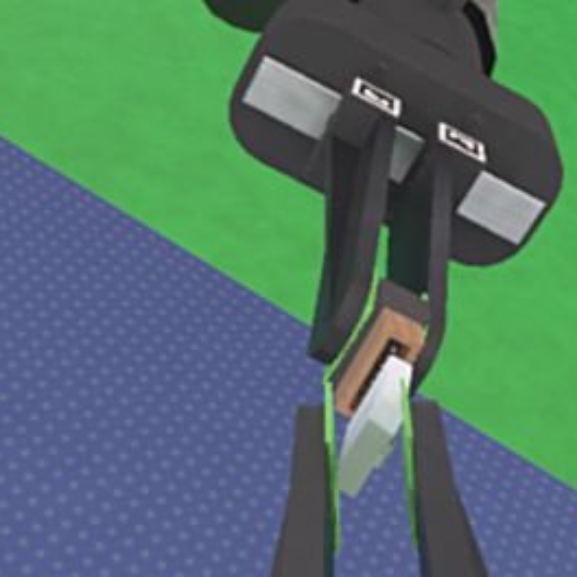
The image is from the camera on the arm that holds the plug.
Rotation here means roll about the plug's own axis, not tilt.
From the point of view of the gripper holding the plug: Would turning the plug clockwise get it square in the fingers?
No
